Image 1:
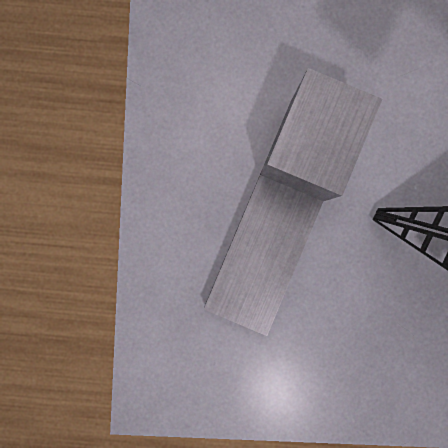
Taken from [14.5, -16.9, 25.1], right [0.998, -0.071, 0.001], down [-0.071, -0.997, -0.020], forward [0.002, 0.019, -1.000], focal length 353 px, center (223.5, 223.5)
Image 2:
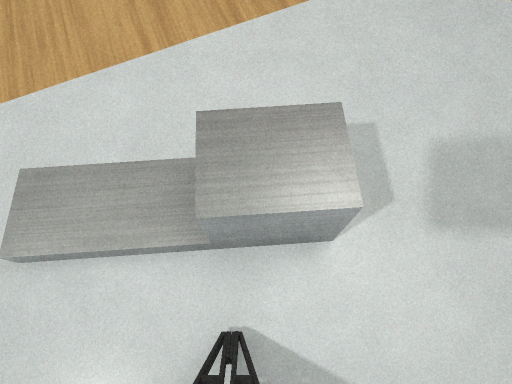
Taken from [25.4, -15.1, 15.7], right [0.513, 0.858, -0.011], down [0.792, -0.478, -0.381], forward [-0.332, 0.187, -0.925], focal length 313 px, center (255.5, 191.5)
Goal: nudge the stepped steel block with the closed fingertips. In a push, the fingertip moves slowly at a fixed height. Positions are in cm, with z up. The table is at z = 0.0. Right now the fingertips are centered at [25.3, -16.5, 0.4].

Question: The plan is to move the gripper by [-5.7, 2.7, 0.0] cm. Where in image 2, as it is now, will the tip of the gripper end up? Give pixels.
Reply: [224, 203]

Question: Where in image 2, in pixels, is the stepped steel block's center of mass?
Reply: [221, 191]

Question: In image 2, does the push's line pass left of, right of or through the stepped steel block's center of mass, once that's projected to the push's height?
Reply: Through it

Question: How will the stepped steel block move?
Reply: It slides along with almost no turn.
